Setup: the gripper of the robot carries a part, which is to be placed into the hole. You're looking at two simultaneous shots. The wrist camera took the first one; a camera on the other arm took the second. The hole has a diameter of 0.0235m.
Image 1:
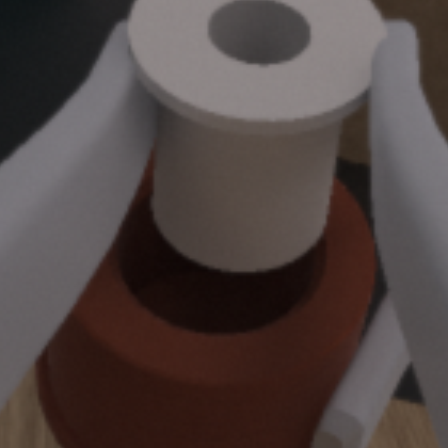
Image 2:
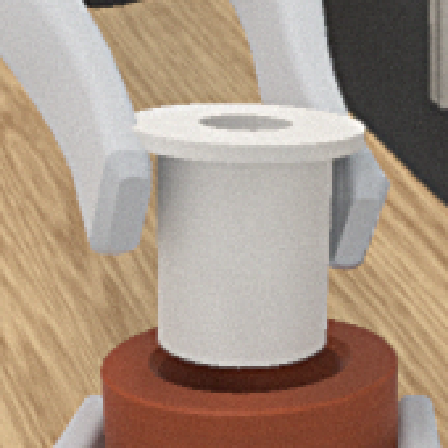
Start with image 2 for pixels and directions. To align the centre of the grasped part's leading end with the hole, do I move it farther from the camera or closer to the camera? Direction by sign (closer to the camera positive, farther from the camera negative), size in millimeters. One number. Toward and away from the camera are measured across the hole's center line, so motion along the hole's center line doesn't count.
-4

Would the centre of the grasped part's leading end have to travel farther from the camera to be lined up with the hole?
Yes

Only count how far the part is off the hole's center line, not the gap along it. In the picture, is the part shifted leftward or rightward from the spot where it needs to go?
It's shifted leftward.

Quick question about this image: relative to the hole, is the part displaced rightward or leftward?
It's displaced leftward.

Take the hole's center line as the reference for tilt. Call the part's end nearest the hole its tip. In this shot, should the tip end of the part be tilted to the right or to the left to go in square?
It should be tilted to the right.

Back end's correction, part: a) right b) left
b

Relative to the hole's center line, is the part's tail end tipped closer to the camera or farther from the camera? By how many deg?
Closer, 1°
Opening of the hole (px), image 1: (218, 244)
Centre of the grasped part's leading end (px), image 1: (240, 203)
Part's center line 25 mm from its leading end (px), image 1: (258, 41)
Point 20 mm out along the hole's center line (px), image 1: (236, 125)
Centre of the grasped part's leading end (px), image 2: (242, 336)
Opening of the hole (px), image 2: (250, 356)
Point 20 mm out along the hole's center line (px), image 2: (245, 202)
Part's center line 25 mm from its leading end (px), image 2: (245, 135)
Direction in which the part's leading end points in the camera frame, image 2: [-0.04, 0.95, 0.31]
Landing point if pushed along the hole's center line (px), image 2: (243, 366)
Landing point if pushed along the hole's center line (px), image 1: (237, 225)

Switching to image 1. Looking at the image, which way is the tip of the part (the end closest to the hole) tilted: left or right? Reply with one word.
right

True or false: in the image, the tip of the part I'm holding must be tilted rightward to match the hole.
False
